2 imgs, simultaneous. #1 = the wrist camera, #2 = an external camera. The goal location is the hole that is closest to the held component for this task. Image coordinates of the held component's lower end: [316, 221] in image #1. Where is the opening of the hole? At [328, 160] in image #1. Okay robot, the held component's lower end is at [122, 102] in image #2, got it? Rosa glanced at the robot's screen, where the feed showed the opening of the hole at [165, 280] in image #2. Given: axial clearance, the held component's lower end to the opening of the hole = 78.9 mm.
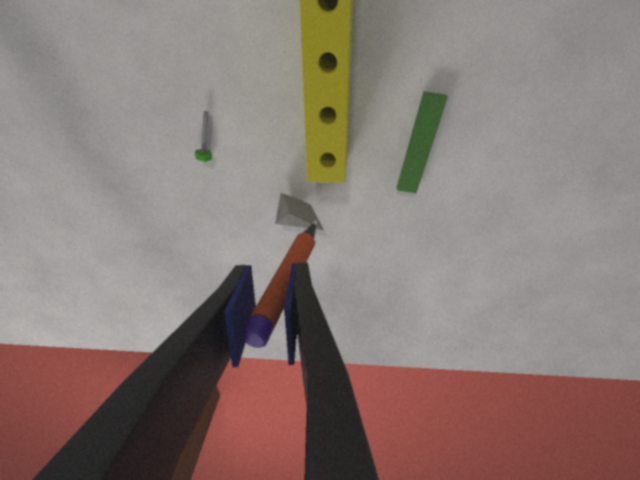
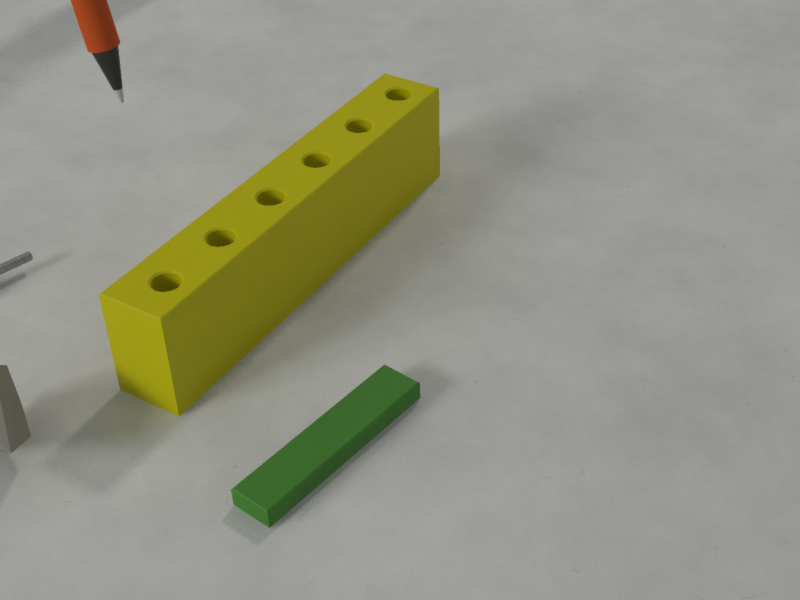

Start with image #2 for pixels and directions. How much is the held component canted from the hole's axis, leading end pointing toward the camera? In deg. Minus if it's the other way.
7
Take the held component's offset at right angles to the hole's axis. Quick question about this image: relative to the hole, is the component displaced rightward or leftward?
It's displaced leftward.
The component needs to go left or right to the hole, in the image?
Right
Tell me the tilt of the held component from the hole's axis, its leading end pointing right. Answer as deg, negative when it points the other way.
7
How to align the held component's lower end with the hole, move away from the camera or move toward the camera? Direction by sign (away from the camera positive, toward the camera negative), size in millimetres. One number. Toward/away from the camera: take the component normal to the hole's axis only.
2.5
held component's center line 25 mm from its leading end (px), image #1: [302, 246]
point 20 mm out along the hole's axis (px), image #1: [325, 171]
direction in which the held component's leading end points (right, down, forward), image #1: [0.27, -0.57, 0.77]
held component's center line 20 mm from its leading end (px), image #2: [104, 47]
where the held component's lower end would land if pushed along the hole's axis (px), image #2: [157, 286]
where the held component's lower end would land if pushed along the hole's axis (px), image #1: [327, 165]
